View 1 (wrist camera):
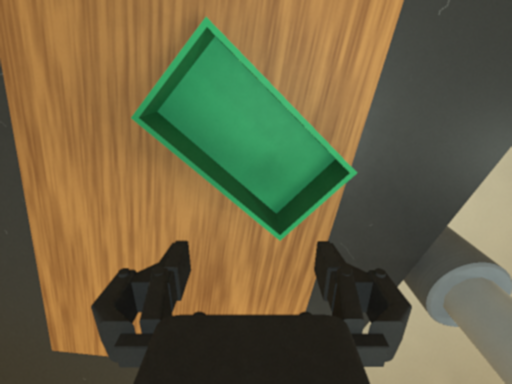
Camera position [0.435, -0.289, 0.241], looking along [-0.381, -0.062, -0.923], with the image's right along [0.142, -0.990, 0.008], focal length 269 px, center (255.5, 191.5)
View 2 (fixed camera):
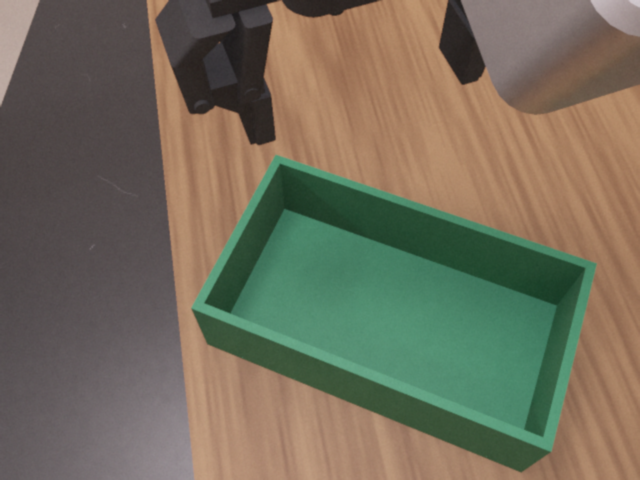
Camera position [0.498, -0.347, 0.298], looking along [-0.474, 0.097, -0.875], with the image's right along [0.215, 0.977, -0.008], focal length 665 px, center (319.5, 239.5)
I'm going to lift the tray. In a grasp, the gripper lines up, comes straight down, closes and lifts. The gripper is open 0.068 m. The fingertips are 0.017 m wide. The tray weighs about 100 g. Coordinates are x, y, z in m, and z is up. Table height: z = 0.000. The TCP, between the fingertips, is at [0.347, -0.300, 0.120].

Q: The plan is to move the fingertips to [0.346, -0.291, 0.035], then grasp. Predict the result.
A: It's held firmly, and lifts cleanly.

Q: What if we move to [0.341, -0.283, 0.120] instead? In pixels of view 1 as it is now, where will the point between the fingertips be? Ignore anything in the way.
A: [218, 262]

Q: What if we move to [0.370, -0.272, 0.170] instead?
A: [175, 281]

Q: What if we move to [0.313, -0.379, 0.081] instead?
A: [351, 274]

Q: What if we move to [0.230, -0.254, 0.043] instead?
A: [188, 302]
